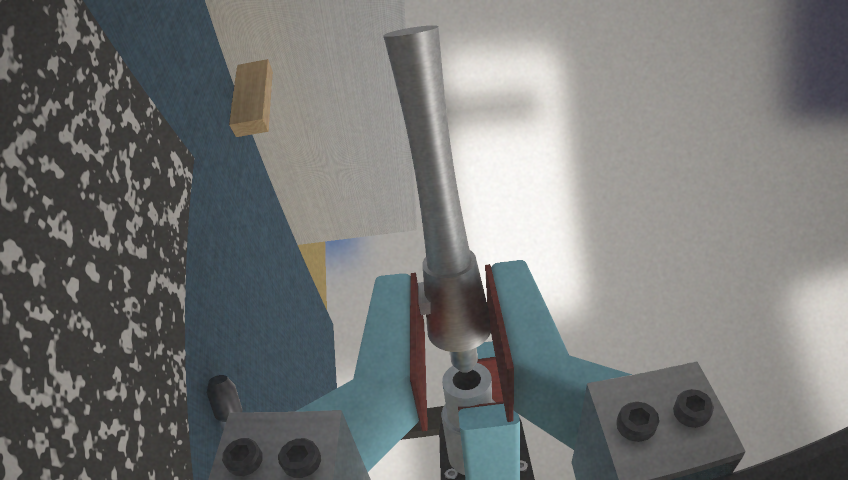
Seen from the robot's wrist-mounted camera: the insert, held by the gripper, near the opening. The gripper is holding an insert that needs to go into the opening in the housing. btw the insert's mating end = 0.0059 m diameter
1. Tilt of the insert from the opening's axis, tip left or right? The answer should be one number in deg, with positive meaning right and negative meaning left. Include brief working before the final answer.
Tip at (465, 366)
50 mm back along its center line: (432, 157)
If it were straight, that would be at (442, 154)
The difference has a component of 10.9 px left
At about 6.16 px/mm, that's 10.9 / 6.16 = 1.8 mm
Its back end leans asin(1.8 / 50) = 2° that way, so its tip points right
Answer: 2
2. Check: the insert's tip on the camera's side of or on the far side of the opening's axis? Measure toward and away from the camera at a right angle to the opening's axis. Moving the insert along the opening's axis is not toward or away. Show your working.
Tip at (465, 366), opening at (466, 379)
Gap along the axis ≈ 7.8 mm
Pushed straight in, it lands at (467, 389)
Its miss has a component of 9.7 px towards the camera
Scale that way ≈ 3.17 px/mm
Offset = 9.7 / 3.17 = 3.1 mm
Answer: camera's side
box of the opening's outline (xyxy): [453, 369, 480, 389]
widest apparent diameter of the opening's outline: 27 px
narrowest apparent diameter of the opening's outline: 20 px
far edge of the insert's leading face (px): (464, 361)
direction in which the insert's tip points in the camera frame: [0.16, 0.83, 0.53]
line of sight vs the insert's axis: 42 deg
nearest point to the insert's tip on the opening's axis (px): (464, 357)
